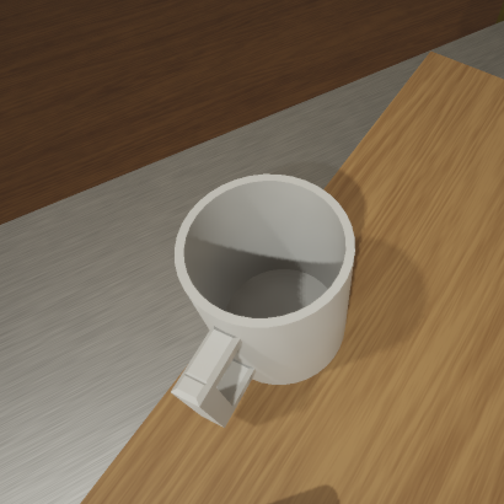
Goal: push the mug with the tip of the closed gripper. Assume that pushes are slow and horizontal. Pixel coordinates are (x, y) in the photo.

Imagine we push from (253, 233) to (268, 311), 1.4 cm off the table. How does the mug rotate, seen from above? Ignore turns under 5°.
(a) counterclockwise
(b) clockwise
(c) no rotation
c
